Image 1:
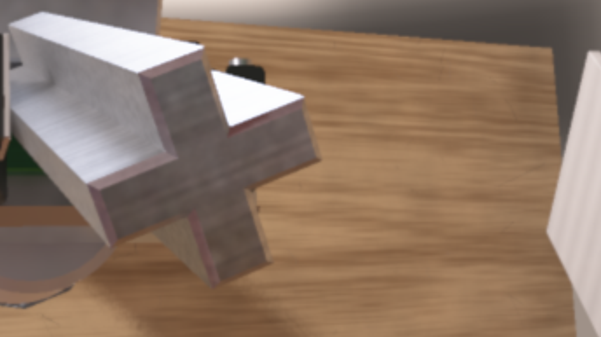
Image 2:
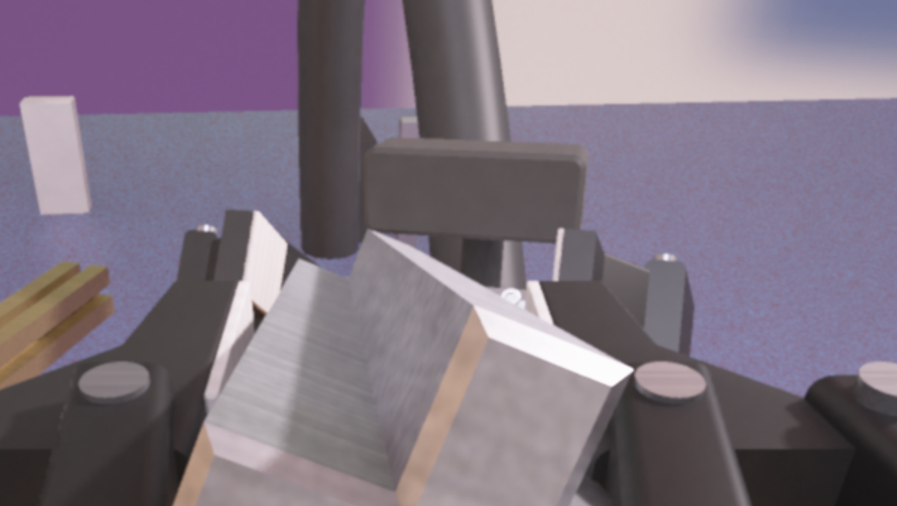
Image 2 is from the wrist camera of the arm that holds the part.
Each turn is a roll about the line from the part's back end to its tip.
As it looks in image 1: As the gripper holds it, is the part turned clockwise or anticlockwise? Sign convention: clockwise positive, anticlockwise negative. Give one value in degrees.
-22
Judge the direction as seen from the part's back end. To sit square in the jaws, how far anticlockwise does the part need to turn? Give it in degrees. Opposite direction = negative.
22
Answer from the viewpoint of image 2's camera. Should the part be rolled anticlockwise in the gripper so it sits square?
yes
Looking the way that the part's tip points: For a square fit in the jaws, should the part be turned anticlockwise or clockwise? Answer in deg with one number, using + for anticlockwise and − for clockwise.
22
